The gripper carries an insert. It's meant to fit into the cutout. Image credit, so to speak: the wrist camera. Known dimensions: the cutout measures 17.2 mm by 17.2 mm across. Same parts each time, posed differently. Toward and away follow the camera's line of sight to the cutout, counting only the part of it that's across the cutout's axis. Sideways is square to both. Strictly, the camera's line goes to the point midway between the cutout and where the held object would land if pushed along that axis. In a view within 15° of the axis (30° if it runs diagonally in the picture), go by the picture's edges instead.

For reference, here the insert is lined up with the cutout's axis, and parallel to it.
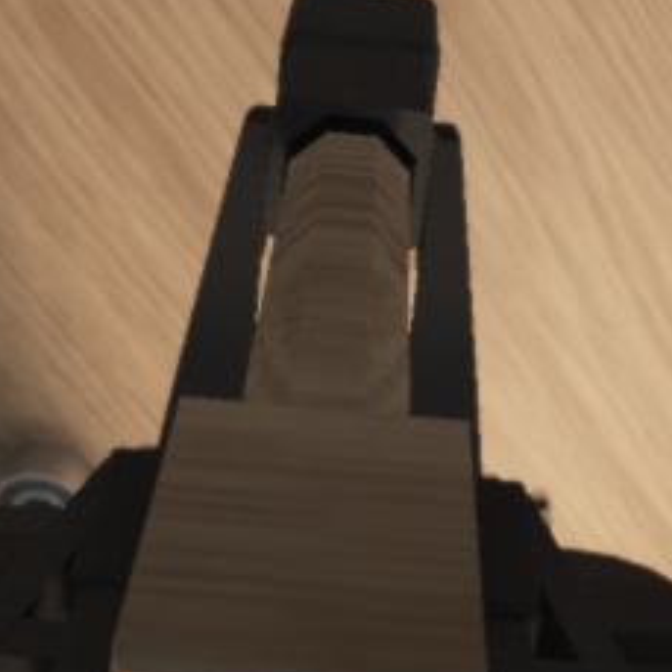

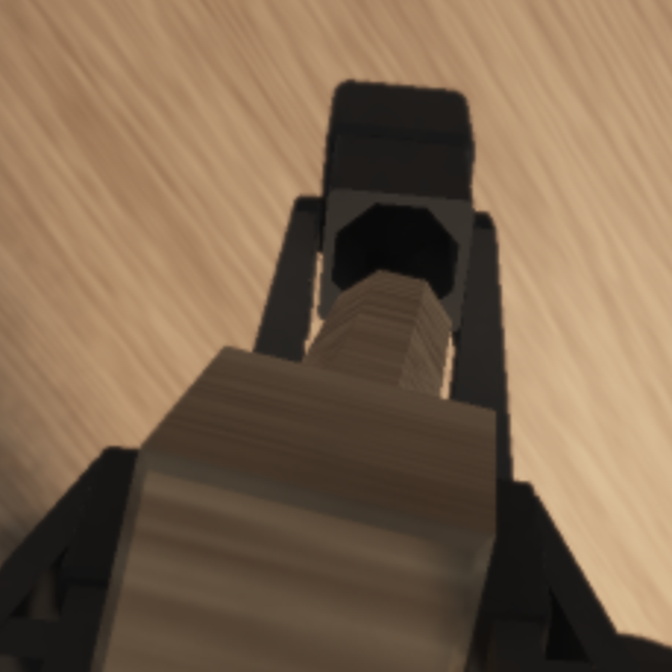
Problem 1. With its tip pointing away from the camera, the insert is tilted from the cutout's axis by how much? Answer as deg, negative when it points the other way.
14.9

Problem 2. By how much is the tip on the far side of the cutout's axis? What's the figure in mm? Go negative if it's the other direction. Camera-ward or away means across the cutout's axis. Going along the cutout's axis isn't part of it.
4.4

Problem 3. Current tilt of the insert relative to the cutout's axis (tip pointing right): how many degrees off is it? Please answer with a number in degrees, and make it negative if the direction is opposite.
4.5
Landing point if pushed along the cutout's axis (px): (391, 291)

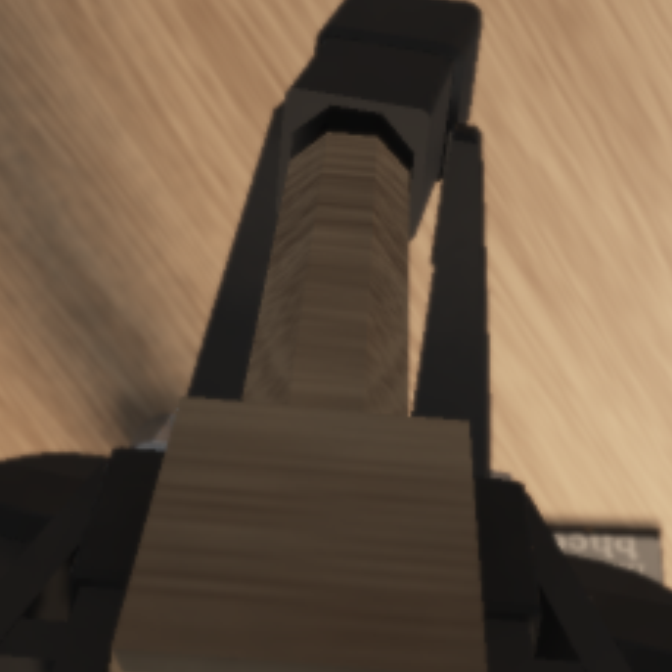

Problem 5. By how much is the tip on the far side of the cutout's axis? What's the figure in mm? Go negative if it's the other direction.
-3.4

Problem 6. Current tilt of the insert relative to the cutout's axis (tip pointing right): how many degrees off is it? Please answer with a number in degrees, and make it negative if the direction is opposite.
-9.7
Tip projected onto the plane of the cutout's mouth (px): (366, 149)

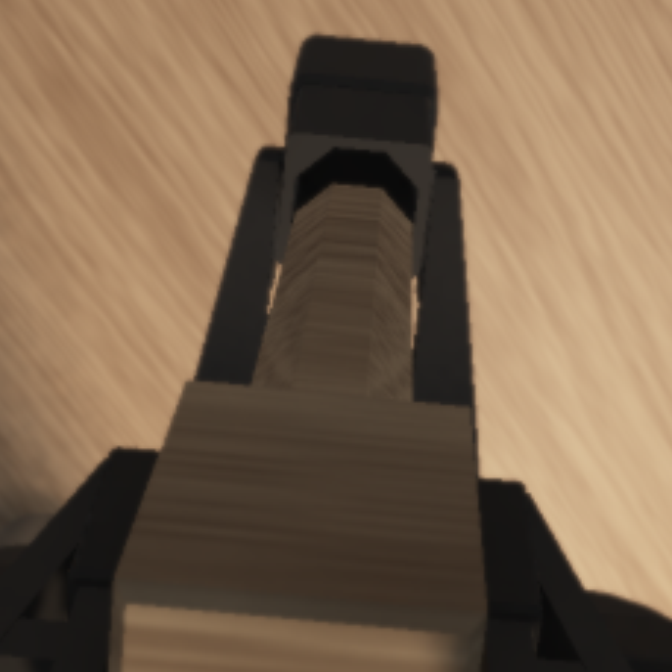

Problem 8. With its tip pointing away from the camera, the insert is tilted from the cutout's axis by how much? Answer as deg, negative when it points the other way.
3.1

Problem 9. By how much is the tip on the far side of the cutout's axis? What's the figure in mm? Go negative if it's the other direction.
-0.4

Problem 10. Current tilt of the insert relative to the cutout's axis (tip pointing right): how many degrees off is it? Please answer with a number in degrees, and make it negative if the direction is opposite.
1.0
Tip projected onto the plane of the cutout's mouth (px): (354, 204)

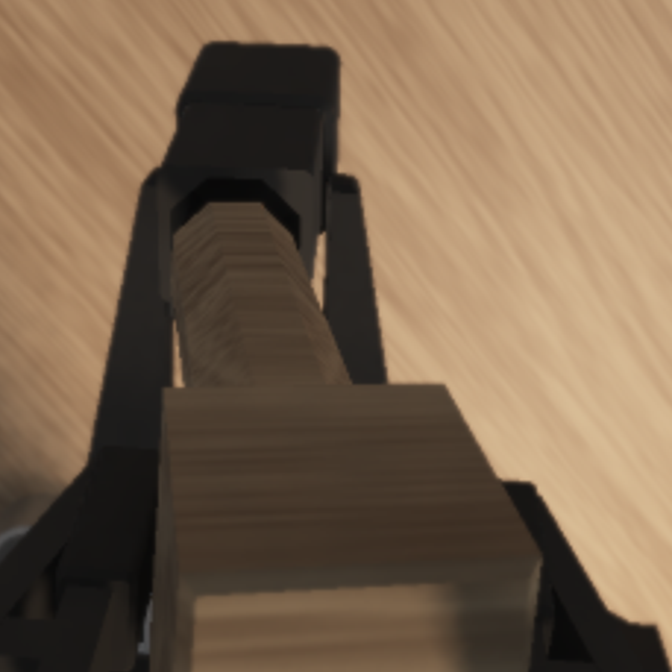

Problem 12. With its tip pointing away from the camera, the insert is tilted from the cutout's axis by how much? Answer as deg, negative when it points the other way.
11.5

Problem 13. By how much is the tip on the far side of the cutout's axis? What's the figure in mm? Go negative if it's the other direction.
0.6

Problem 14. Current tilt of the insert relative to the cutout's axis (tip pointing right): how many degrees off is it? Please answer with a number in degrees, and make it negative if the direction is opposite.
-9.8
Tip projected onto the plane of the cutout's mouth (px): (235, 241)

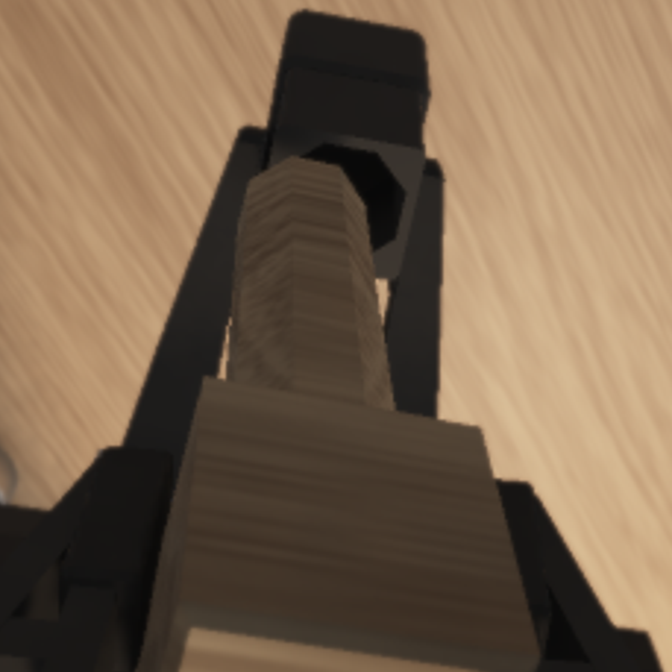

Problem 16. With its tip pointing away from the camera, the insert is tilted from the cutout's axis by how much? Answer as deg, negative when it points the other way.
3.3

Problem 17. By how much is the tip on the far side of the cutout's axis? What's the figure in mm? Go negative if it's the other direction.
-1.5

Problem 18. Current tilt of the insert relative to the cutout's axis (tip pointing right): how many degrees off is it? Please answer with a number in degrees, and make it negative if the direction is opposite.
-3.8
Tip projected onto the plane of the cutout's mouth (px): (304, 191)

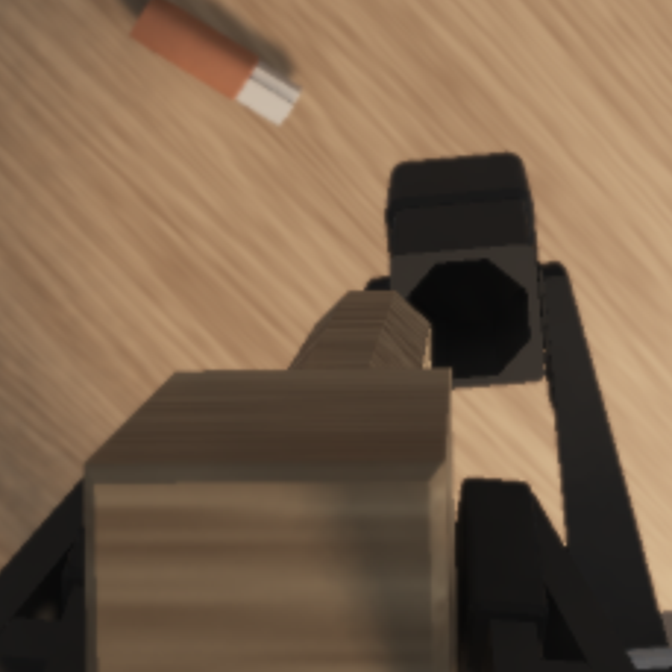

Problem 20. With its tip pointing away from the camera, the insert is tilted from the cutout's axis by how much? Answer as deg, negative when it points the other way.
10.9

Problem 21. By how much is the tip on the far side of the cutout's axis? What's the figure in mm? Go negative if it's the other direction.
0.6

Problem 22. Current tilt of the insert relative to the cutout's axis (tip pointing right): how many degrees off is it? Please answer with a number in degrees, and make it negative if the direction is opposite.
1.8
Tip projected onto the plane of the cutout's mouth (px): (376, 320)

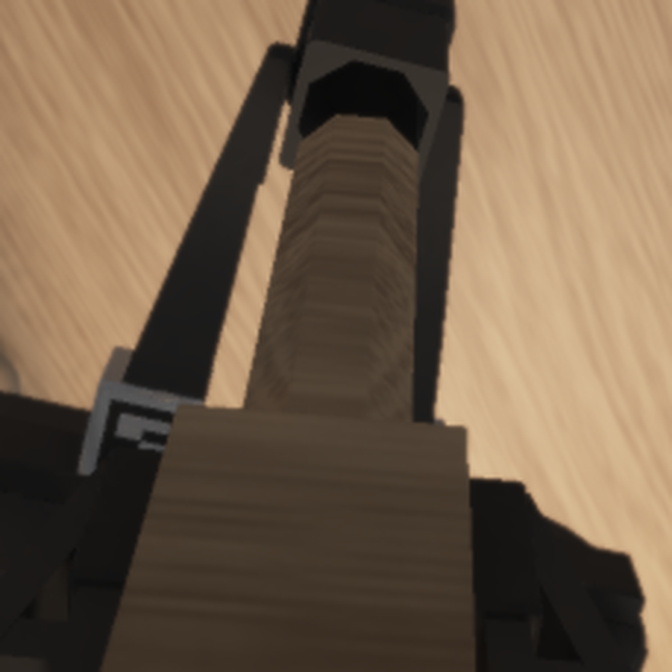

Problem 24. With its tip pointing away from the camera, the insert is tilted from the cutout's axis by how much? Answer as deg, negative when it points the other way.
-1.4

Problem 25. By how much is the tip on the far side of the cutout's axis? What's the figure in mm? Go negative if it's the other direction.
-0.9

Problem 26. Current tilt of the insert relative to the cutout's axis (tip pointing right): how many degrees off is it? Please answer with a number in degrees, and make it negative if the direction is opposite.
0.5
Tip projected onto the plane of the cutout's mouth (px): (362, 115)
